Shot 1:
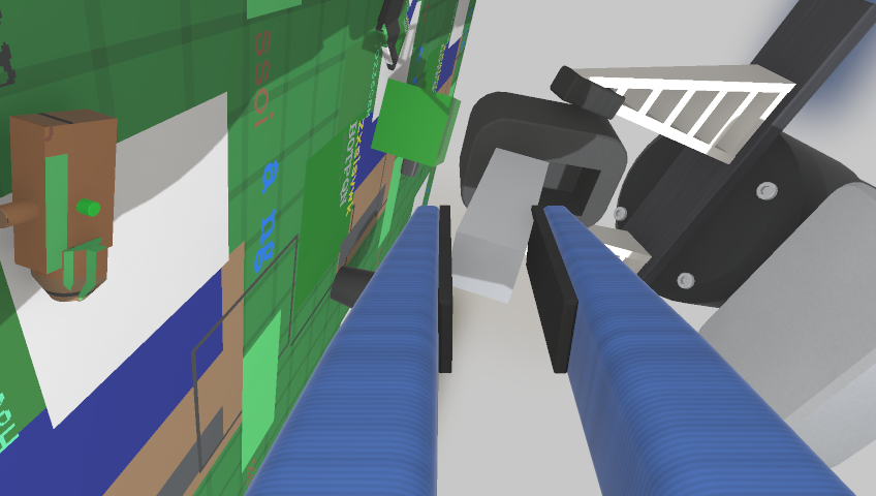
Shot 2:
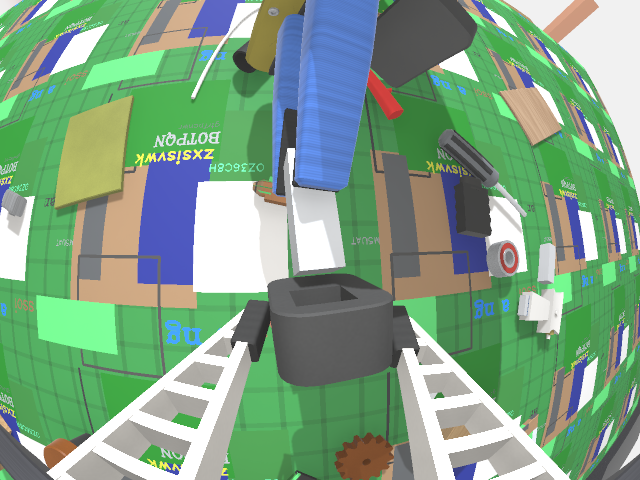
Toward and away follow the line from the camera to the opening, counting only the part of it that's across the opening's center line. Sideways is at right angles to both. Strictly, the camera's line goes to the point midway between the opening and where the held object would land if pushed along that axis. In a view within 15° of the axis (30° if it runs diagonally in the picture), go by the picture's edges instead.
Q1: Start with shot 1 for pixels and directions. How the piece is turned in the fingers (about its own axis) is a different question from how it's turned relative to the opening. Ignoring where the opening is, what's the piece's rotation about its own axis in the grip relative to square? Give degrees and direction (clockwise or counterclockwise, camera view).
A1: 10° clockwise
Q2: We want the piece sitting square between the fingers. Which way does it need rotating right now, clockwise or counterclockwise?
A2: It needs rotating counterclockwise, by 10°.
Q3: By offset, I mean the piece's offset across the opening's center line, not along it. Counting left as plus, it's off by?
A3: 10 mm
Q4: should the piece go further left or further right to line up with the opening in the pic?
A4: further right
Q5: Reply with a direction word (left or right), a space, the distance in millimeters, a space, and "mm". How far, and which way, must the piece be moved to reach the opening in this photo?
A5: right 10 mm
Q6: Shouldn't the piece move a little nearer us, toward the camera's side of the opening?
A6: No
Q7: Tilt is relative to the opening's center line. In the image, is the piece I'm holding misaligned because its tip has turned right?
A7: Yes
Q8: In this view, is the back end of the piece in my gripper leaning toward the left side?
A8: Yes
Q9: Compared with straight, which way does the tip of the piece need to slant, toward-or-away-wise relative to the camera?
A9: Toward the camera
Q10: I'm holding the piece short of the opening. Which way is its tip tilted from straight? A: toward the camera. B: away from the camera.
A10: B
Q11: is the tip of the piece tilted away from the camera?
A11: yes
